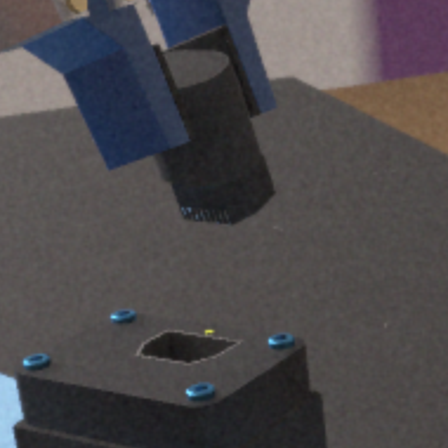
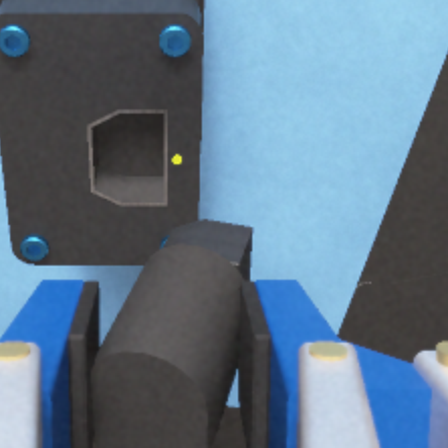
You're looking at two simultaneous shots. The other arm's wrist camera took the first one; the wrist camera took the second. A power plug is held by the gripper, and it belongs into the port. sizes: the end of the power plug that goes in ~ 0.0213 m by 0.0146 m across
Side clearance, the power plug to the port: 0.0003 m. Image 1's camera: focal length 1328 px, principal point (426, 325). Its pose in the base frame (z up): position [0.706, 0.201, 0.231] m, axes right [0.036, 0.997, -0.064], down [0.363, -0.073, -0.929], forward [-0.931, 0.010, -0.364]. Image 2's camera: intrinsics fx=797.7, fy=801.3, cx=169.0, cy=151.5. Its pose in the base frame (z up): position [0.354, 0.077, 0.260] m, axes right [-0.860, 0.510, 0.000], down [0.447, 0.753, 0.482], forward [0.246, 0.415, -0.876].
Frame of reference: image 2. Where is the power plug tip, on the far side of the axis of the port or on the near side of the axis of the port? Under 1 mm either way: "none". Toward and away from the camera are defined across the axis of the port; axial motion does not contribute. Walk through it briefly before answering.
Image 2: tip at (211, 268), port at (128, 159)
Image 1: tip at (225, 206), port at (183, 347)
Let g be the gap along the axis, d the offset away from image 2's camera, and s the offset to the right in image 2
s ≈ 16.4 mm
In image 2 it looks 18.4 mm out along the axis: 0.49 g + 0.87 d - 0.08 s = 18.4
In image 1 it looks 32.6 mm out along the axis: 0.93 g - 0.24 d + 0.27 s = 32.6
Solving: g = 31.6 mm, d = 4.9 mm
Answer: far side
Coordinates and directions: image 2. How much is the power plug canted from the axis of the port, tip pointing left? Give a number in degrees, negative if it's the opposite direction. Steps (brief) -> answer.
Tip at (211, 268)
30 mm back along its center line: (162, 384)
If it were straight, that would be at (220, 391)
The difference has a component of 58.3 px left
At about 6.65 px/mm, that's 58.3 / 6.65 = 8.8 mm
Its tail end leans asin(8.8 / 30) = 17° that way, so its tip points right
Answer: -17
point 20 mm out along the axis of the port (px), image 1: (172, 270)
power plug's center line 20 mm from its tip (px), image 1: (200, 135)
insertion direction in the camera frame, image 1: [0.06, 0.93, 0.36]
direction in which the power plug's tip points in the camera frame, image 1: [0.20, 0.79, 0.58]
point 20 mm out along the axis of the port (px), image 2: (123, 210)
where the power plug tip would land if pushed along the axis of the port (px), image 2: (204, 179)
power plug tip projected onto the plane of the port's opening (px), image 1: (239, 326)
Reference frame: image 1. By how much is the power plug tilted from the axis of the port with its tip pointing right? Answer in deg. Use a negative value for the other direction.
11
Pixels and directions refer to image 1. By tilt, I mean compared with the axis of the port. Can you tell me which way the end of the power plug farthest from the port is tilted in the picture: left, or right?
Left
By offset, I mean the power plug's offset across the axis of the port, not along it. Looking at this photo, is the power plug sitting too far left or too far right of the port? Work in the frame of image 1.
It's sitting too far right.
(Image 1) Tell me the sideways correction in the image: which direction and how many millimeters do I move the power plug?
Left, 14.3 mm
